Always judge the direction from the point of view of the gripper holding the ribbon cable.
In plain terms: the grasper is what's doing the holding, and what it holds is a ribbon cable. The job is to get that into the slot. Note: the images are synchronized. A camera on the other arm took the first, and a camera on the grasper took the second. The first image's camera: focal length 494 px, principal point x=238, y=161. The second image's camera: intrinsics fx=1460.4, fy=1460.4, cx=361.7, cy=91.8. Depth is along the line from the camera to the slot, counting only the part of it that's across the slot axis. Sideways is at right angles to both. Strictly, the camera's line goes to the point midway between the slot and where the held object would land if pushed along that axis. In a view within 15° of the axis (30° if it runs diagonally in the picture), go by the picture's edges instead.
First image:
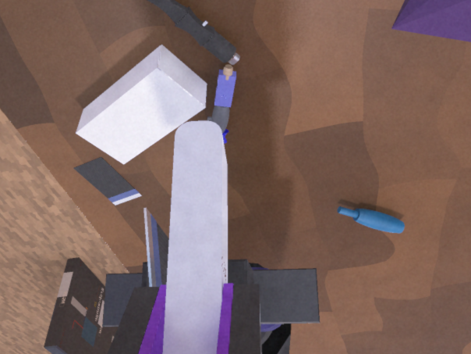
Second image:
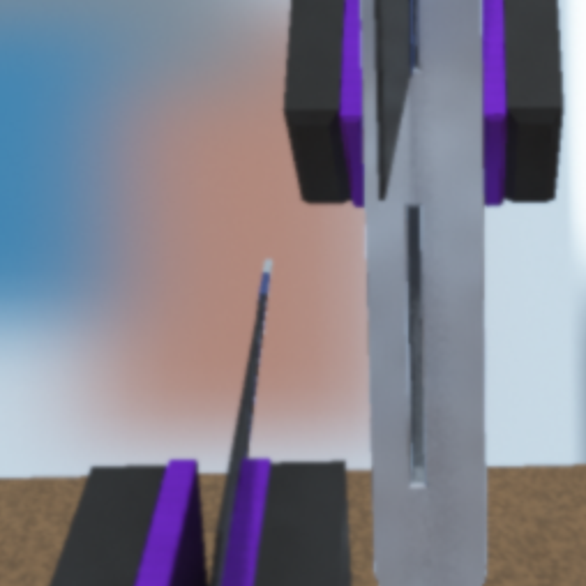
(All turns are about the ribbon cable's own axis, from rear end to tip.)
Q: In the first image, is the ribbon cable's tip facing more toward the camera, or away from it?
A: Toward
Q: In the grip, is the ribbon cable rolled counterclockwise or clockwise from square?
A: Clockwise
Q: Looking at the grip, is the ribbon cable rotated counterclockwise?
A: No
